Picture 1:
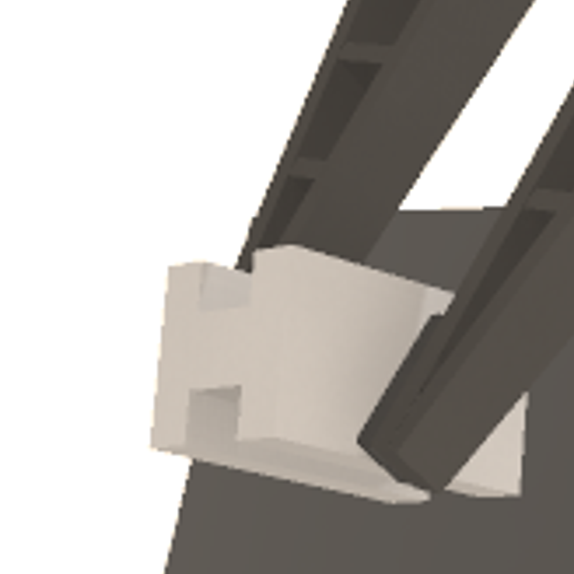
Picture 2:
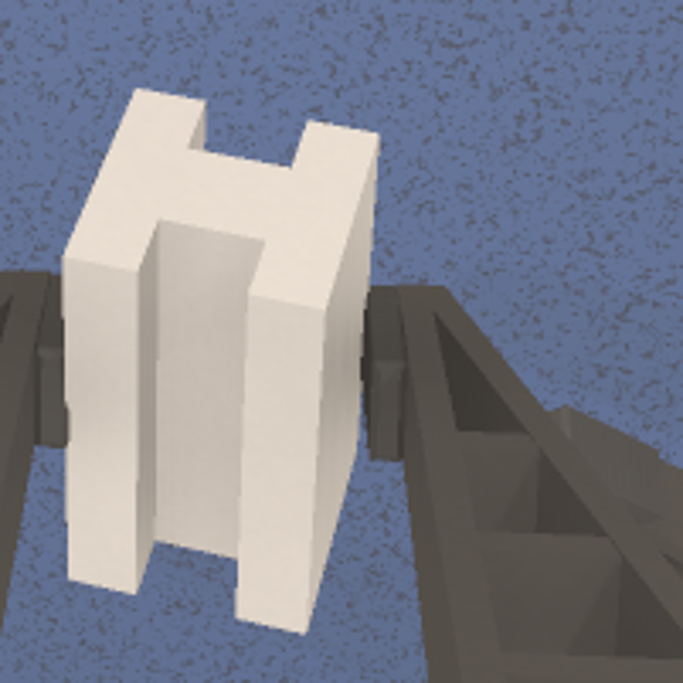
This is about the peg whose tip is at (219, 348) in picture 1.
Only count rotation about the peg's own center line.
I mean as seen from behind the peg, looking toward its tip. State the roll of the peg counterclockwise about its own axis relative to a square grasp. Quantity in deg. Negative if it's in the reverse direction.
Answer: -13
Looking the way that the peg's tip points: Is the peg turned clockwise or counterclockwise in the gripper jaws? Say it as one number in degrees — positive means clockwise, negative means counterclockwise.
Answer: 13
